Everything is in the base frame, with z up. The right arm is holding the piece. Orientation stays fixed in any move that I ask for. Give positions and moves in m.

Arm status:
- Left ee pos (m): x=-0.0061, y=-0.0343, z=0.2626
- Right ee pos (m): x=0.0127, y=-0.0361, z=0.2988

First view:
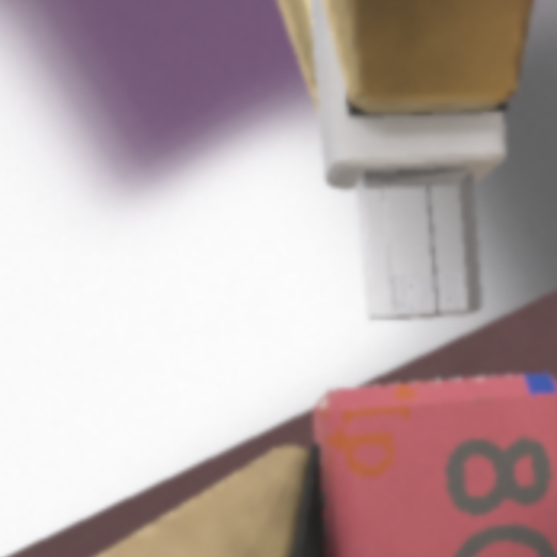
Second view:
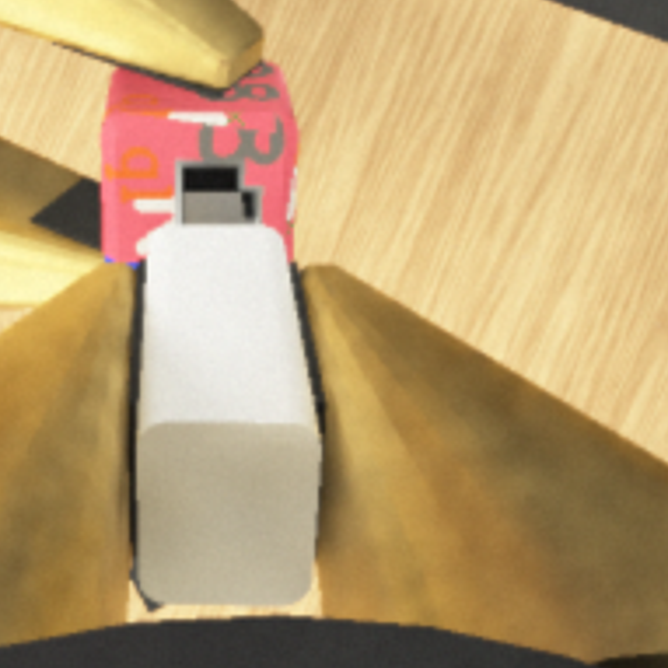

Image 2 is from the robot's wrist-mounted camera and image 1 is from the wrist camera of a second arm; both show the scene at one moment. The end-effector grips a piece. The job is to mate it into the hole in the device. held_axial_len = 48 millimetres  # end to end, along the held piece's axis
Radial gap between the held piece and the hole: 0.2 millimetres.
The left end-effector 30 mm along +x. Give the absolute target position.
x=0.0239, y=-0.0343, z=0.2626
